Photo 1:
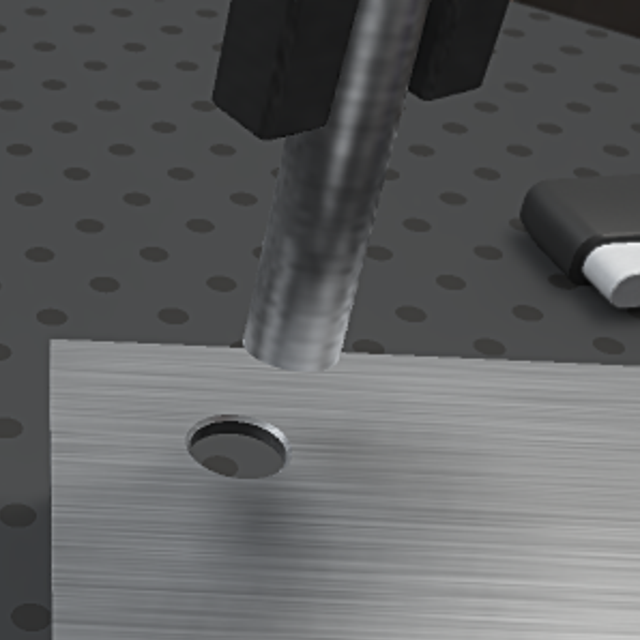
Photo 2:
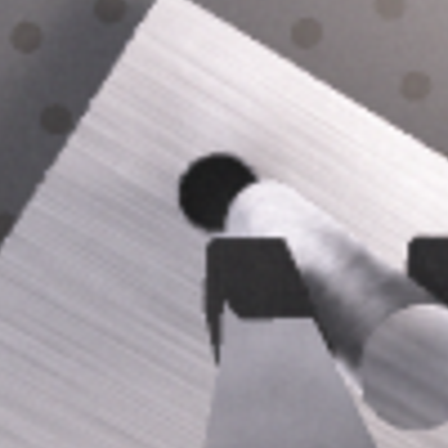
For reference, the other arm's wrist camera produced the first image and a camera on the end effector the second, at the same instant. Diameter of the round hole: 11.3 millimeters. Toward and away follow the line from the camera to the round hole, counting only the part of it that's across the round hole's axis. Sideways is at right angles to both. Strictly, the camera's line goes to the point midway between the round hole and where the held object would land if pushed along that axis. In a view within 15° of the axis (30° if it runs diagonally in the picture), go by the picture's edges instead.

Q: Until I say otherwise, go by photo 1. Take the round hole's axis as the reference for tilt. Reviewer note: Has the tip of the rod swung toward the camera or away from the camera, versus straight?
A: The tip has swung 7° toward the camera.
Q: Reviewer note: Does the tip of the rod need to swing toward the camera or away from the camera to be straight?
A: The tip needs to swing 7° away from the camera.
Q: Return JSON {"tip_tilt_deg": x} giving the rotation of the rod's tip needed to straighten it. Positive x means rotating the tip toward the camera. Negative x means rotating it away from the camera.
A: {"tip_tilt_deg": -7}
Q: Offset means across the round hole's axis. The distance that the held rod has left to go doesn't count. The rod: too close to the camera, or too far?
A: Too far
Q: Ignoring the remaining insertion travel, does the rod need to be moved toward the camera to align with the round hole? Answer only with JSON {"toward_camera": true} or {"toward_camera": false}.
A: {"toward_camera": true}
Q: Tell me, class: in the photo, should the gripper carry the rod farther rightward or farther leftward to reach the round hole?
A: It should carry it farther leftward.
